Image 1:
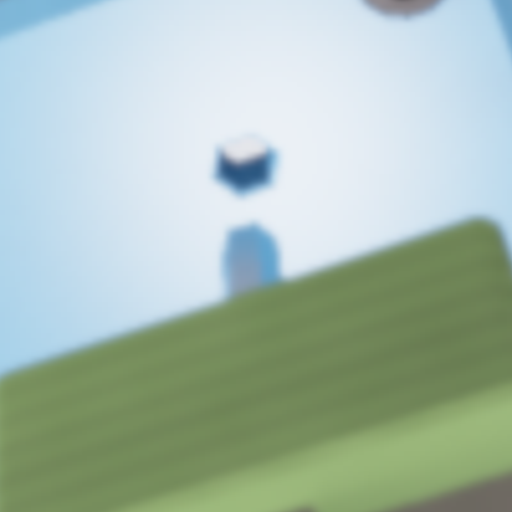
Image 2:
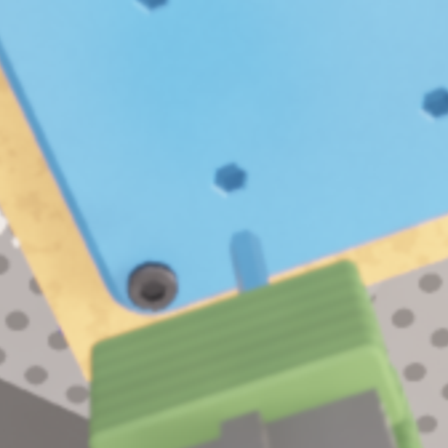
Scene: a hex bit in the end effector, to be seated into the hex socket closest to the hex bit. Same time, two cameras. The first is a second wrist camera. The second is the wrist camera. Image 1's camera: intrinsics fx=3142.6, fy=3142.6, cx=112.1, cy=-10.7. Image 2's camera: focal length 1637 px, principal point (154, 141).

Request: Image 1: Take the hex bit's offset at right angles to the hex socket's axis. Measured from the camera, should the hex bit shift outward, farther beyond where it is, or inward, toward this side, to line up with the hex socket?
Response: Outward

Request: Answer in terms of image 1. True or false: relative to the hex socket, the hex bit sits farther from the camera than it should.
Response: False

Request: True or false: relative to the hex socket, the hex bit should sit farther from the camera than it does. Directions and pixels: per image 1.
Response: True
